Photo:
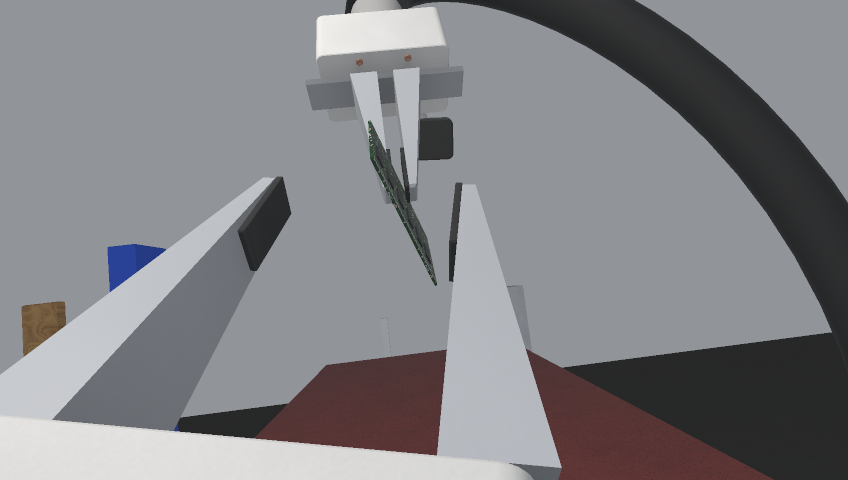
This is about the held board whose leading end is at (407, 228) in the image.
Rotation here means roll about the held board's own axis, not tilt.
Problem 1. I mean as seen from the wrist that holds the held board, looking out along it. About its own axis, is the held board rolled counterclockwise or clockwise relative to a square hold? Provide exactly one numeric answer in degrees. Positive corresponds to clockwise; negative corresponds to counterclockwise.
18
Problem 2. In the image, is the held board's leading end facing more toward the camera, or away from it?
Toward
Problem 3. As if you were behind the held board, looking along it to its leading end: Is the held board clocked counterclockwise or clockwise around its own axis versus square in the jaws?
Clockwise
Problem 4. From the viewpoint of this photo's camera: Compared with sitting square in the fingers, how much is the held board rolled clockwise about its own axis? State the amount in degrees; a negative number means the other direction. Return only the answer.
-18
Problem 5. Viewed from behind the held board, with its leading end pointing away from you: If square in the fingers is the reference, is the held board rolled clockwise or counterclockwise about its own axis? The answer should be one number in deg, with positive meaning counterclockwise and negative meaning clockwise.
-18
